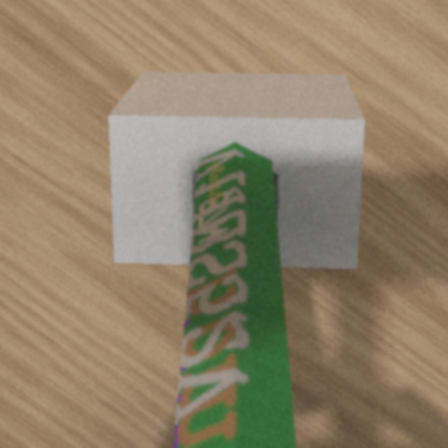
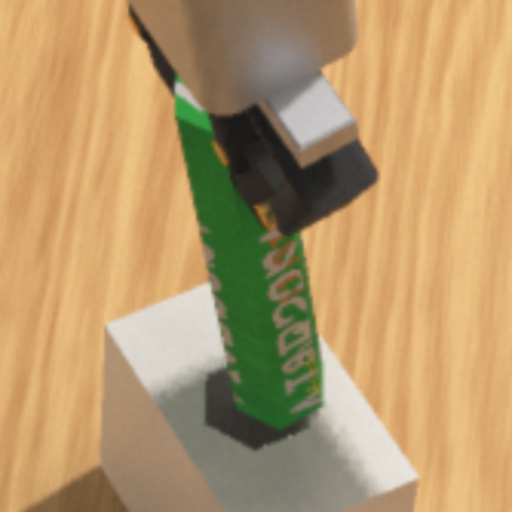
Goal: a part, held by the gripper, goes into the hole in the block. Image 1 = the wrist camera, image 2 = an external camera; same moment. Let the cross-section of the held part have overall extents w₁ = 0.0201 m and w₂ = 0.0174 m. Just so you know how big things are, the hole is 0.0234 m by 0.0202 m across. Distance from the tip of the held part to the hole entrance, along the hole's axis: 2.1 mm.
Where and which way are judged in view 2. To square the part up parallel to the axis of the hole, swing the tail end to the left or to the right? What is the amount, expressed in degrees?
right, 8°
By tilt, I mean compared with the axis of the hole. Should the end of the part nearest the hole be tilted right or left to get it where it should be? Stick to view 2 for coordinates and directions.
left
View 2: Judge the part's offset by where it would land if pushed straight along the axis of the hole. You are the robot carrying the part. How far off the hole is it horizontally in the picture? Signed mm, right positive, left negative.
+4 mm
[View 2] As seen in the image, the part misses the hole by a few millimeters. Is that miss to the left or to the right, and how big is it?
To the right, 4 mm
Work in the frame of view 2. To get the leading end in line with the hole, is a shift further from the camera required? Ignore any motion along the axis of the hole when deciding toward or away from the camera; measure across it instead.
no
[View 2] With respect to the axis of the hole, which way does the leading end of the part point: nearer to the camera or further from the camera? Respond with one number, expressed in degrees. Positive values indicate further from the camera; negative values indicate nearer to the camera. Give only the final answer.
9
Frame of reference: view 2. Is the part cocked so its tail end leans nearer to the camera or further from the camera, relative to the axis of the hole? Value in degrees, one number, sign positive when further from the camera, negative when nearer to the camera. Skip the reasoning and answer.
-9
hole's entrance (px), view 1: [235, 196]
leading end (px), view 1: [235, 178]
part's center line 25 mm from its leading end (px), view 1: [235, 241]
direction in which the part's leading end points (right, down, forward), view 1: [0.00, -0.45, 0.89]
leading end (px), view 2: [279, 385]
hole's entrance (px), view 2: [256, 401]
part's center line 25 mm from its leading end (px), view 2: [268, 324]
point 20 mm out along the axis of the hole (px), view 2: [261, 341]
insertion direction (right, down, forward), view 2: [0.00, 0.71, 0.70]
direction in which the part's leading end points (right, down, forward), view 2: [0.16, 0.60, 0.78]
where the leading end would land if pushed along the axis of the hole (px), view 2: [279, 391]
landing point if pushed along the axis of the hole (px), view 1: [235, 175]
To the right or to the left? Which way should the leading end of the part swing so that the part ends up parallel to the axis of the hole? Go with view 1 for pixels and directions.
right
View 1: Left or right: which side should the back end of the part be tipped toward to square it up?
Left
